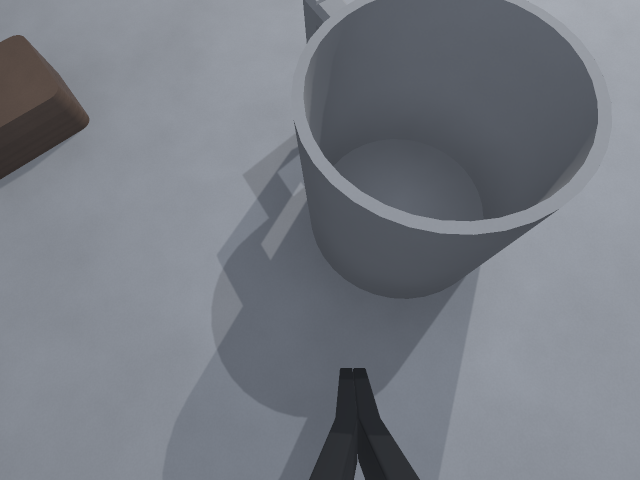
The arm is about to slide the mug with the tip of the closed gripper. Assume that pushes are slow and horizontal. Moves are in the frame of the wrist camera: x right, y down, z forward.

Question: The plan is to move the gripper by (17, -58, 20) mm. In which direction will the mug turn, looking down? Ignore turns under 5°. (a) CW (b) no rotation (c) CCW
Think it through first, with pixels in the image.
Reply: The push goes from (352, 387) to (388, 238).
In the image, it goes mostly up.
The center of mass is at (403, 166). Projected to the push's height, it's at (395, 188).
The push's line passes through the center of mass.
Pushing up, through the center of mass, slides it with almost no turn.
Answer: b
